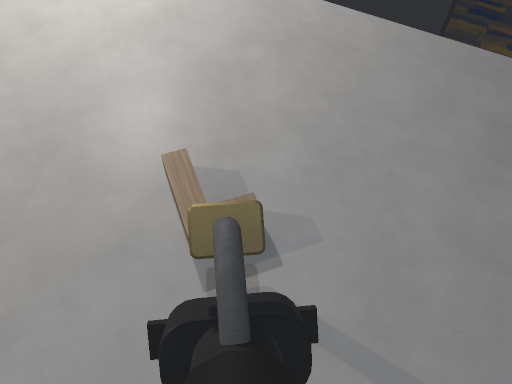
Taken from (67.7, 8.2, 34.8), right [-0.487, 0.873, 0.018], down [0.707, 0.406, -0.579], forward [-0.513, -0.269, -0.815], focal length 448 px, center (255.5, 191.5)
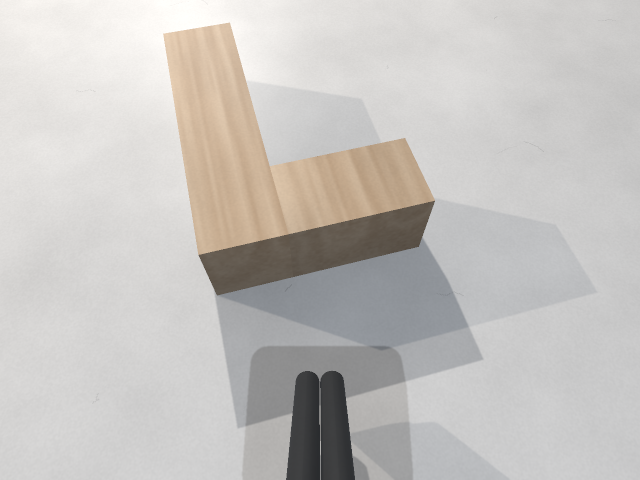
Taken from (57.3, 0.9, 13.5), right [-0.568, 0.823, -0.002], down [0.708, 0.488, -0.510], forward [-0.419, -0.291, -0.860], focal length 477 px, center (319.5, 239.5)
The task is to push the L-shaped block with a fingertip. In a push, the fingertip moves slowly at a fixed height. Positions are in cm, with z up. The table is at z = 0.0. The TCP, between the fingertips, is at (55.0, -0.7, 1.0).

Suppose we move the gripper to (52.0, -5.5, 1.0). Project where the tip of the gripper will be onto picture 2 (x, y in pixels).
(247, 223)

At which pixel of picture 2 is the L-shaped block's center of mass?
(260, 165)

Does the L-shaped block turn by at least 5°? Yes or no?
Yes
